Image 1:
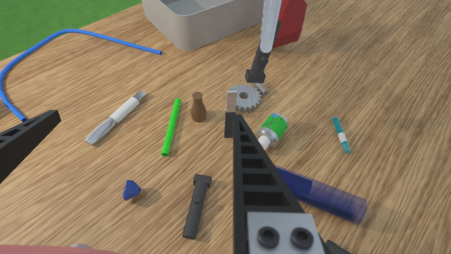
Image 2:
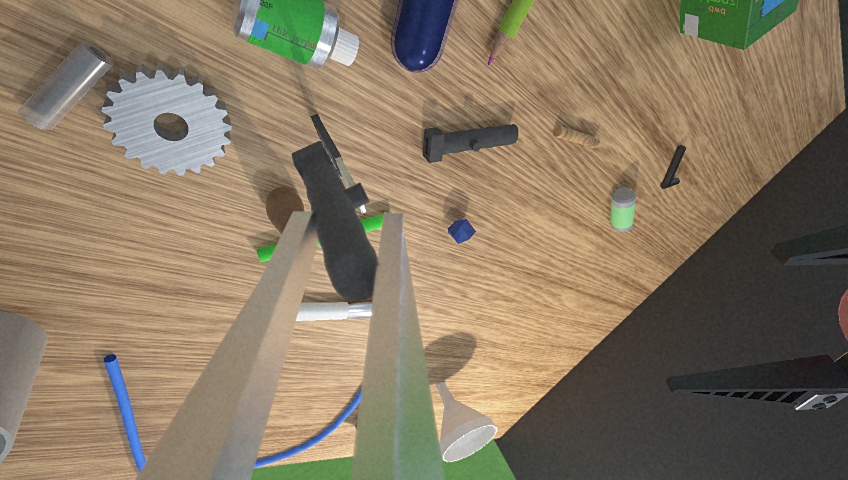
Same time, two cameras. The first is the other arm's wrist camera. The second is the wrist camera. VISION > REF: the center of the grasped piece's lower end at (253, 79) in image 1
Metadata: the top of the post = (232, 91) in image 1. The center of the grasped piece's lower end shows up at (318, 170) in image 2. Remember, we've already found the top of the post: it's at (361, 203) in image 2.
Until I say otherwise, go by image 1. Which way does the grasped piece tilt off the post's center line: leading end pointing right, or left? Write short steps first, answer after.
Leading end at (253, 79)
30 mm back along its center line: (262, 55)
If it were straight, that would be at (257, 56)
The difference has a component of 4.7 px right
At about 1.04 px/mm, that's 4.7 / 1.04 = 4.5 mm
Its back end leans asin(4.5 / 30) = 9° that way, so its leading end points left
Final answer: Left
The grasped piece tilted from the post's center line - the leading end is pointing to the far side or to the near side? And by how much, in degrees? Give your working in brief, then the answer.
Leading end at (253, 79)
30 mm back along its center line: (262, 55)
If it were straight, that would be at (257, 56)
The difference has a component of 1.3 px to the far side
At about 0.64 px/mm, that's 1.3 / 0.64 = 2.0 mm
Its back end leans asin(2.0 / 30) = 4° that way, so its leading end points to the near side
Final answer: 4° to the near side
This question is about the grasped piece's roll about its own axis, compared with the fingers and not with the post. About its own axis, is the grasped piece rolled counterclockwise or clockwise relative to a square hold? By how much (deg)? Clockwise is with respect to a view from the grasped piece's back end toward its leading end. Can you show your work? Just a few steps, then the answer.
Across its leading end, its midline runs from (245, 79) to (262, 80)
Square in the fingers, that would run from (245, 77) to (262, 82)
So it's rolled about 20° counterclockwise
Final answer: 20° counterclockwise
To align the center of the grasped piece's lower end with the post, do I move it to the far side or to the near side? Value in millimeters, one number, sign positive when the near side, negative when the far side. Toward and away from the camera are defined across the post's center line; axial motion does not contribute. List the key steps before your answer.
Image 1: leading end at (253, 79), post at (232, 91)
Image 2: leading end at (318, 170), post at (361, 203)
Let g be the gap along the axis, d the offset away from image 1's camera, and s the offset to the right in image 1
s ≈ 21.3 mm
In image 1 it looks 13.3 mm out along the axis: 0.72 g + 0.69 d - 0.04 s = 13.3
In image 2 it looks -7.4 mm across the axis (right is positive): -0.94 d + 0.33 s = -7.4
Solving: g = 4.9 mm, d = 15.4 mm
Final answer: 15.4
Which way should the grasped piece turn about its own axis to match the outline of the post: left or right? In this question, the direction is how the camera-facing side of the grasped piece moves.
Left
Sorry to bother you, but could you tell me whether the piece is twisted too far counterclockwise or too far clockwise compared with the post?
Counterclockwise
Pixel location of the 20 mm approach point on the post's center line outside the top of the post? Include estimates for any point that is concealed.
(233, 76)
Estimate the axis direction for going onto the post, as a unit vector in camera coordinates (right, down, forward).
[-0.03, 0.62, 0.79]
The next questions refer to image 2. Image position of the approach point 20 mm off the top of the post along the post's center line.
(377, 233)
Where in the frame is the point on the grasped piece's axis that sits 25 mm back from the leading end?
(329, 200)
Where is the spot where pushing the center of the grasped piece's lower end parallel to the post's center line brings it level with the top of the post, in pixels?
(315, 163)
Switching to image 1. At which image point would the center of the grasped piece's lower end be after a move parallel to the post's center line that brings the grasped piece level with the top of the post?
(253, 83)
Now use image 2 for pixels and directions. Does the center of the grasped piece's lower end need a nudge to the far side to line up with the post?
Yes
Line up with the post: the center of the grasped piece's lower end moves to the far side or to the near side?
Far side
